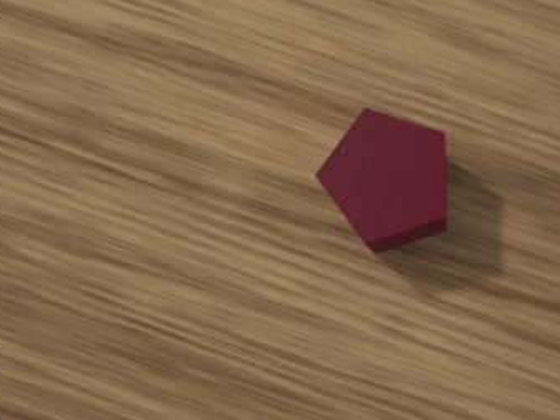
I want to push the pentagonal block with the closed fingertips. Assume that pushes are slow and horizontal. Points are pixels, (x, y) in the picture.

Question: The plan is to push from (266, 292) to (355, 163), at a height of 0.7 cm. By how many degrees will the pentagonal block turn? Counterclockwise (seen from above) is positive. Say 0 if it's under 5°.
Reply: -35
